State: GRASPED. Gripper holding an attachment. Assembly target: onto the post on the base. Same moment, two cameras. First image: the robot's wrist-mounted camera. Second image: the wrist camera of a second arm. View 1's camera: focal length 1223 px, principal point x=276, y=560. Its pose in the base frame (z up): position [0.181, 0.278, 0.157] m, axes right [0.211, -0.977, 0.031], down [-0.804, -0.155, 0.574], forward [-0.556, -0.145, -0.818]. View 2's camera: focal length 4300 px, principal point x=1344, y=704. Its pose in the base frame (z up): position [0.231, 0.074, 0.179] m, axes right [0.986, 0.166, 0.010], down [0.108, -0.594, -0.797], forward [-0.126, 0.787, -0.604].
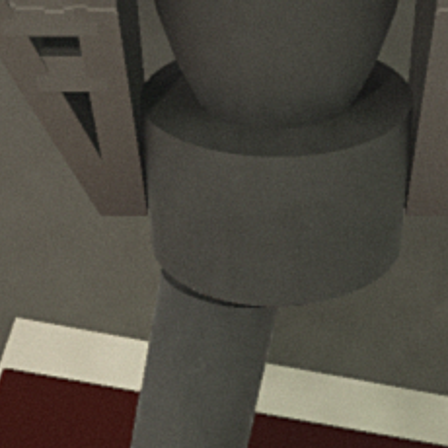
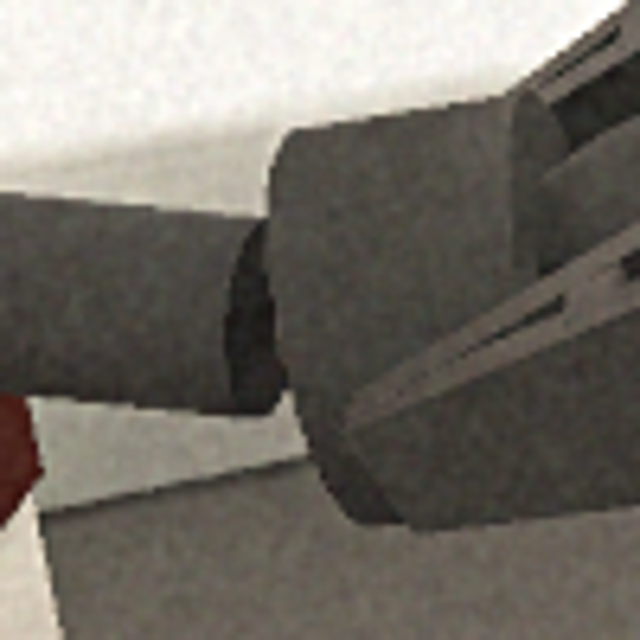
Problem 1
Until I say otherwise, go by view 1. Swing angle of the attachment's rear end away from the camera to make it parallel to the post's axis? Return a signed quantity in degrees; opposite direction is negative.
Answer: 11
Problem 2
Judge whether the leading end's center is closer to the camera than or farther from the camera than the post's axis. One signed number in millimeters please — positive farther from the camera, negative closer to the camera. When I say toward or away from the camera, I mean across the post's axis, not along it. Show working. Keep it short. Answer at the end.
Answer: View 1: leading end at x=276, y=239, post at x=222, y=280
View 2: leading end at x=331, y=329, post at x=264, y=319
Let g be the gap along the axis, d the offset away from view 1's camera, and s the offset to the right in view 1
s ≈ 4.1 mm
In view 1 it looks 4.5 mm out along the axis: 0.93 g + 0.37 d - 0.01 s = 4.5
In view 2 it looks 0.2 mm across the axis (down is positive): 0.88 d + 0.48 s = 0.2
Solving: g = 5.7 mm, d = -2.0 mm
Answer: -2.0
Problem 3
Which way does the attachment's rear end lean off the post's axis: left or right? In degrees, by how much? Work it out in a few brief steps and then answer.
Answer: Leading end at x=276, y=239
10 mm back along its center line: x=276, y=133
If it were straight, that would be at x=300, y=129
The difference has a component of 23.2 px left
At about 11.76 px/mm, that's 23.2 / 11.76 = 2.0 mm
Its rear end leans asin(2.0 / 10) = 12° that way, so its leading end points right
Answer: 12° left
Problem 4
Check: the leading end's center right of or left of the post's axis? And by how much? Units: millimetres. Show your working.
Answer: Leading end at x=276, y=239, post at x=222, y=280
Gap along the axis ≈ 5.7 mm
Pushed straight on, it lands at x=263, y=298
Its miss has a component of 44.1 px right
Scale that way ≈ 10.72 px/mm
Offset = 44.1 / 10.72 = 4.1 mm
Answer: 4.1 mm right
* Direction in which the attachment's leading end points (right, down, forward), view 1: [0.00, 0.72, 0.70]
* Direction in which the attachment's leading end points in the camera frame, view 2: [-0.99, 0.15, 0.05]
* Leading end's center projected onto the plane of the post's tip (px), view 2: x=233, y=319
